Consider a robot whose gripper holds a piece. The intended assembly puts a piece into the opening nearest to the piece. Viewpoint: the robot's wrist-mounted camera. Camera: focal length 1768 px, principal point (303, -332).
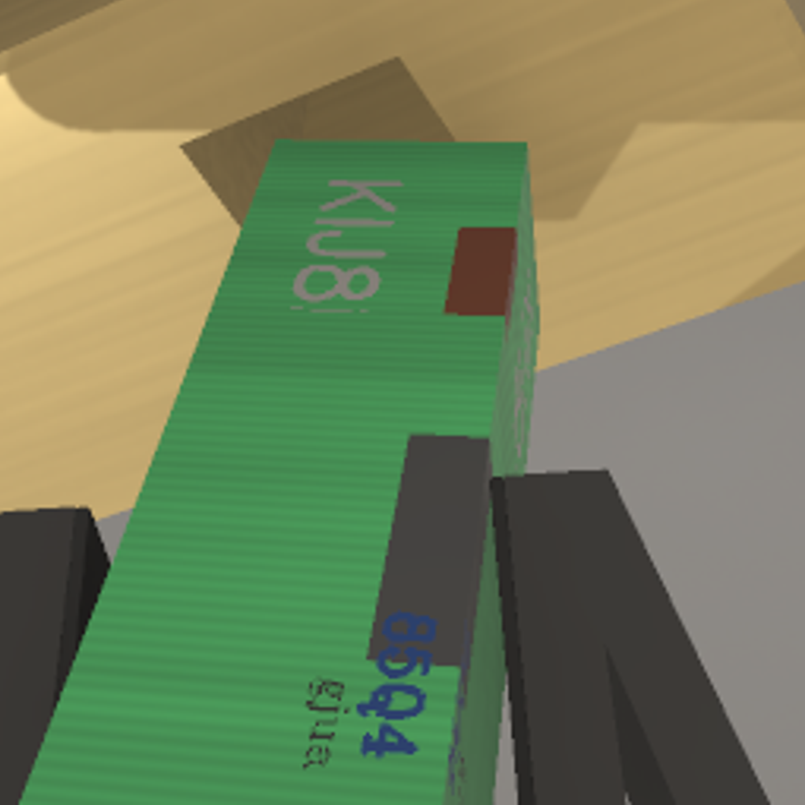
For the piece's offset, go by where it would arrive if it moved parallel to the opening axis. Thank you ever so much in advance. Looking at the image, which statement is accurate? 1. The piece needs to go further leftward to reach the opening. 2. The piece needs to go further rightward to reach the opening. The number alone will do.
1

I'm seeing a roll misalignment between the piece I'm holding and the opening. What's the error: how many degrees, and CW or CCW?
23° CW

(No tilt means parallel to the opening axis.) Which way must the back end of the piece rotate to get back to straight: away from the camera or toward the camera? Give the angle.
Away from the camera, 10°

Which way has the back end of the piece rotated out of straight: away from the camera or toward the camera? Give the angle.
Toward the camera, 10°

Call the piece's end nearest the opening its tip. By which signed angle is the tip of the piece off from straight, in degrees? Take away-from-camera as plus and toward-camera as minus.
+10°

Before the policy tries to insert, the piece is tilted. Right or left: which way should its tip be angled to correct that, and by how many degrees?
Left, 6 degrees

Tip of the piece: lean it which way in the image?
Left
